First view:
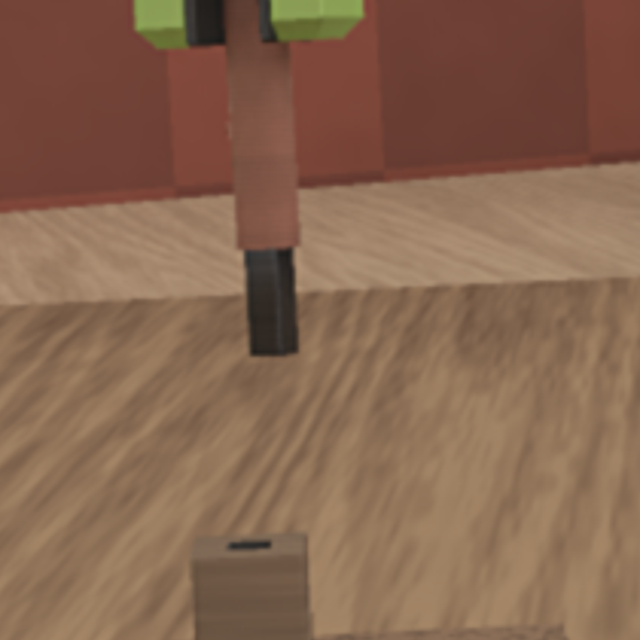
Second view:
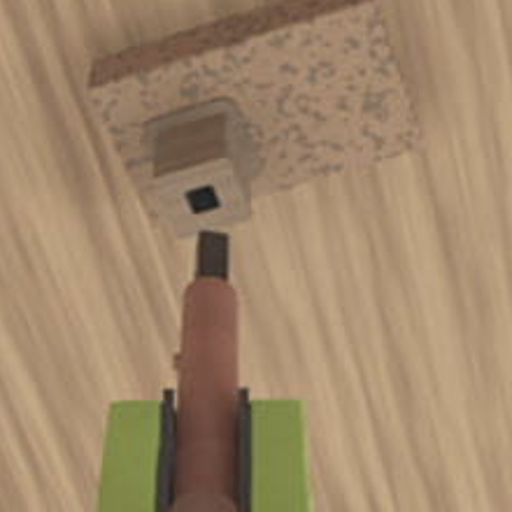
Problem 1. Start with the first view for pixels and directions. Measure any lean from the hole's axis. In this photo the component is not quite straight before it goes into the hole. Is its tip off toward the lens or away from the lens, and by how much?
Toward the lens, 4°
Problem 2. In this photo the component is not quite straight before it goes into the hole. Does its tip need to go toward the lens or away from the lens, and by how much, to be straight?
Away from the lens, 4°
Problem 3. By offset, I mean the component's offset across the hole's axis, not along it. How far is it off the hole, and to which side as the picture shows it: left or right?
3.7 mm to the right
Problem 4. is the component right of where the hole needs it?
yes
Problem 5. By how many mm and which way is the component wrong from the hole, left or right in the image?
3.7 mm right
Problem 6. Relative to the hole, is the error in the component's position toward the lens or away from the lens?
Away from the lens
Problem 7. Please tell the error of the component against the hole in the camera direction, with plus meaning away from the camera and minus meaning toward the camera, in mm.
+5.8 mm
